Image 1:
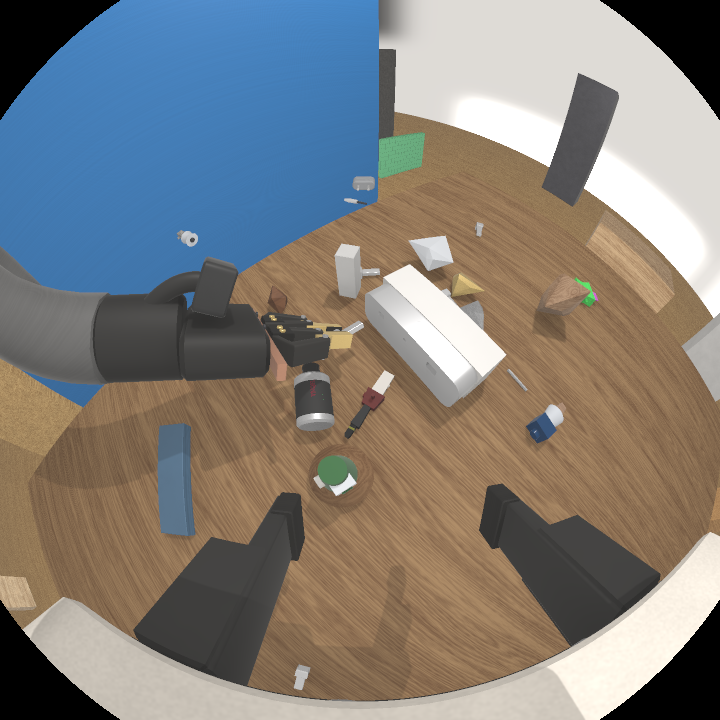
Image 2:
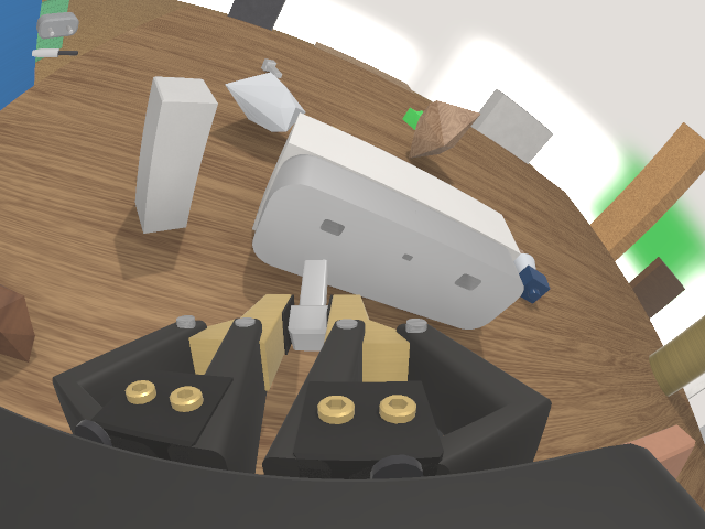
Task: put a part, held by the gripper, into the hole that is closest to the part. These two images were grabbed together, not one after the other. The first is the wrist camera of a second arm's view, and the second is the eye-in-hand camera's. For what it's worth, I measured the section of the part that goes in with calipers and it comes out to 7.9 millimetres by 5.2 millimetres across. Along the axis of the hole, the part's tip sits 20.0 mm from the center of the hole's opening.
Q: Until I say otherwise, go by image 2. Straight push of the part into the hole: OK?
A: Not yet. Roll the part 27.7° clockwise, as seen from its back end. Shift the part 4.5 mm to the right and 0.6 mm nearer to the camera. Then push it straight in.

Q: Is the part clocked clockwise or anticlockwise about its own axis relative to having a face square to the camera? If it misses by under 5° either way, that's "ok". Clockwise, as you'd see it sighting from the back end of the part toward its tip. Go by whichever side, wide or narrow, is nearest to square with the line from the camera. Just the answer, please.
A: Anticlockwise

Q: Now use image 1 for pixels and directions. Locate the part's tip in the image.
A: (361, 323)

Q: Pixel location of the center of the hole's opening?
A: (381, 315)

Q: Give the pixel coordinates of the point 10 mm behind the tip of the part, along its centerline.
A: (352, 329)

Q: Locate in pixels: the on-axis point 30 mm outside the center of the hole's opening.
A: (355, 330)

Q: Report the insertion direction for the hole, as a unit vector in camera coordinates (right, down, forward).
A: [0.82, -0.52, 0.25]

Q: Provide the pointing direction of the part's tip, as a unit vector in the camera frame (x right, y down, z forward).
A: [0.82, -0.52, 0.25]

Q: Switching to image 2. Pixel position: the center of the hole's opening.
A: (332, 227)

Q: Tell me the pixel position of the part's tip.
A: (316, 264)

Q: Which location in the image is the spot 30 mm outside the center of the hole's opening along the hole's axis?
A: (328, 286)

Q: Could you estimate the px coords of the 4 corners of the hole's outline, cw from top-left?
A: (325, 218), (345, 226), (339, 236), (318, 228)

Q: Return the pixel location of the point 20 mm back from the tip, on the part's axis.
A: (312, 310)

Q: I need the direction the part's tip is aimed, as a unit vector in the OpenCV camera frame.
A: [-0.01, -0.72, 0.70]

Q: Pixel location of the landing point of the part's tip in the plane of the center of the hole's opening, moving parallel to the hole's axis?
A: (320, 227)

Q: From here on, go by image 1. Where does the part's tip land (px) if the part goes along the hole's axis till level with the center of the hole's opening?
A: (378, 313)
